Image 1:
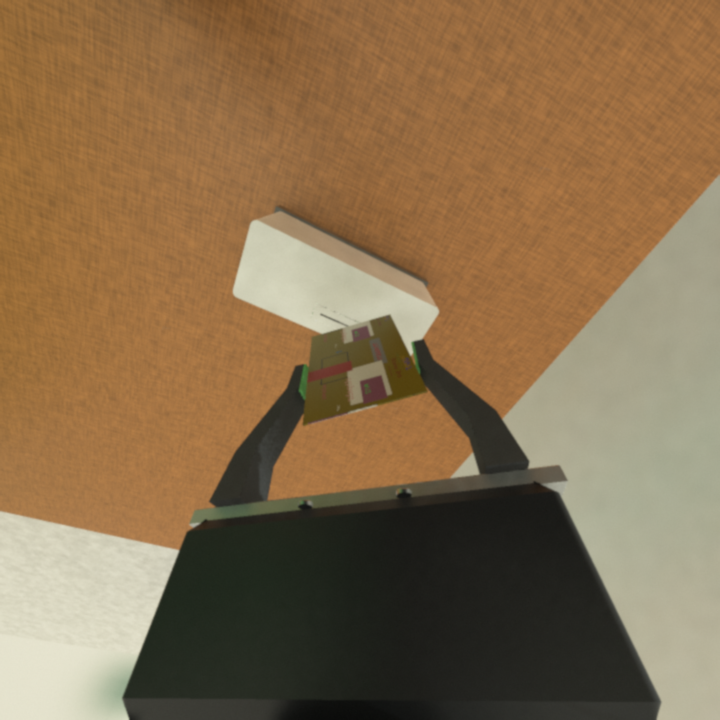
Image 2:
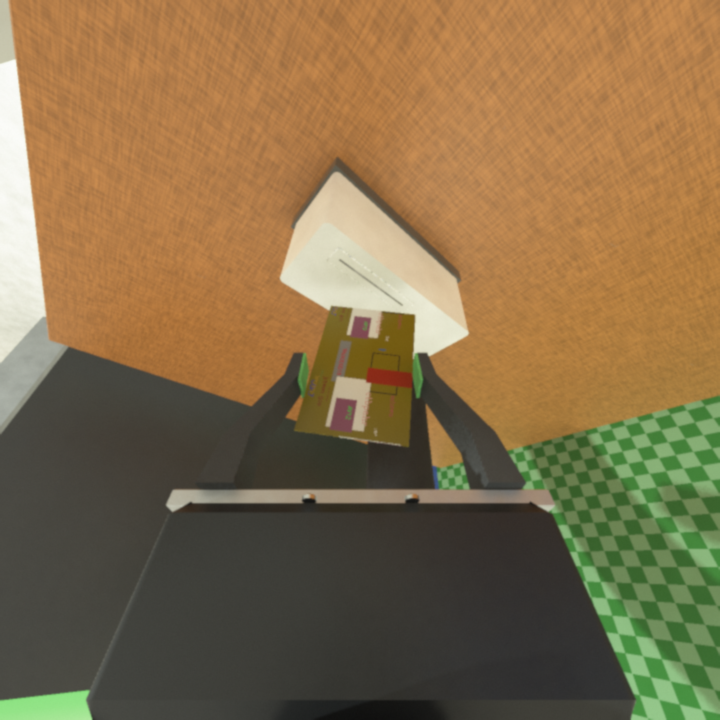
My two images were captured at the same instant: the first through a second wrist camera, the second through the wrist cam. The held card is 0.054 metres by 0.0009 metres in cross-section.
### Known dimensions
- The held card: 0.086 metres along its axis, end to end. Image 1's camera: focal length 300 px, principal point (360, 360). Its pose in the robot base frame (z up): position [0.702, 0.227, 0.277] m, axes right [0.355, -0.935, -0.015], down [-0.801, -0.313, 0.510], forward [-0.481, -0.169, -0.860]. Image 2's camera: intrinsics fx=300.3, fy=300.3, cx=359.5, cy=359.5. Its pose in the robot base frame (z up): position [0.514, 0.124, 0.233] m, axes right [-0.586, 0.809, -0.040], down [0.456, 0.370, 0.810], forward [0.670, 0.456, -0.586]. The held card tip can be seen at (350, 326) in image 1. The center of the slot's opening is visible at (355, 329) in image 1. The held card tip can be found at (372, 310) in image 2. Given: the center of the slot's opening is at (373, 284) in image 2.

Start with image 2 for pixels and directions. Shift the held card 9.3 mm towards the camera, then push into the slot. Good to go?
No. Swing the held card's back end 6 degrees right, pivoting on its tip. Twist it 41 degrees clockwise, as seen from its back end. Then make that move, and slide it straight in.
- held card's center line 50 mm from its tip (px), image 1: (357, 364)
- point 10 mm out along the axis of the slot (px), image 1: (355, 335)
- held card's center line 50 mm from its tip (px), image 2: (361, 374)
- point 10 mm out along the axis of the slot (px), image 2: (373, 294)
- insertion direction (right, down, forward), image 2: [0.04, -0.81, 0.59]
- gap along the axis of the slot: 13.8 mm
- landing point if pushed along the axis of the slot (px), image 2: (373, 295)
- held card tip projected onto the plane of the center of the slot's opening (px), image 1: (351, 317)
